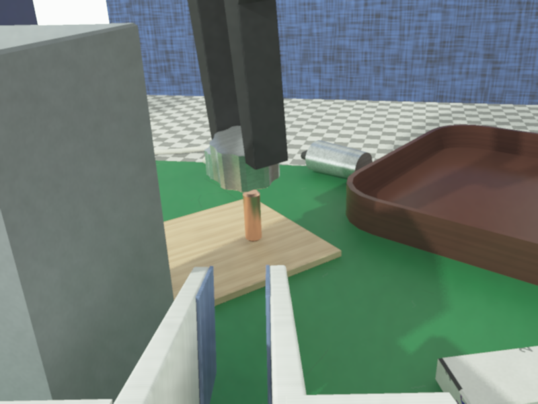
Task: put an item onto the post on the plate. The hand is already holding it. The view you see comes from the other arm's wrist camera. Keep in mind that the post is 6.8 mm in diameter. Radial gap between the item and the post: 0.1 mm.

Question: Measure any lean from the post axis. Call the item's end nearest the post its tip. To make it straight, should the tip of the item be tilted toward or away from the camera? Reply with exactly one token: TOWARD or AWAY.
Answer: TOWARD
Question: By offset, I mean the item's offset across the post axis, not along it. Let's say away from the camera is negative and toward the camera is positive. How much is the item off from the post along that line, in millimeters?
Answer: +7.7 mm
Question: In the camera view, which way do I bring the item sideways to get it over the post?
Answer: To the right
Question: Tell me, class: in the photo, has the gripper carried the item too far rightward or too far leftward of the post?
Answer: It has carried it too far leftward.
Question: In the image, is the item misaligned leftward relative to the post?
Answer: Yes
